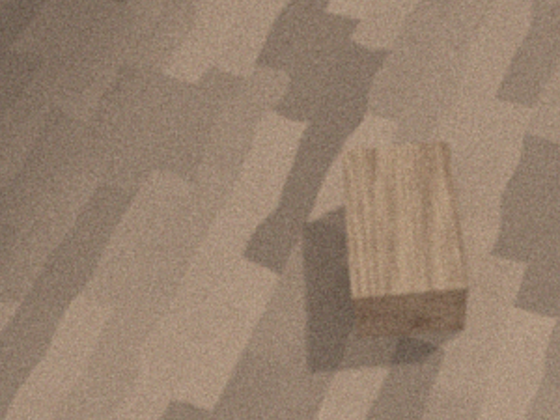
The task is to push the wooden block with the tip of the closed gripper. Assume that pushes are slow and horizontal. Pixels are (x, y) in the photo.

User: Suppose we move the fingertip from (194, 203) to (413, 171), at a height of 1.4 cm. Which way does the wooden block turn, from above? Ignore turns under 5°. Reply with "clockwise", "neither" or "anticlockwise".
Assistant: clockwise

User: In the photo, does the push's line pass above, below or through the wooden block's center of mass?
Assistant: Above it

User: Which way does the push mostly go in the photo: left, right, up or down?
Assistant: right
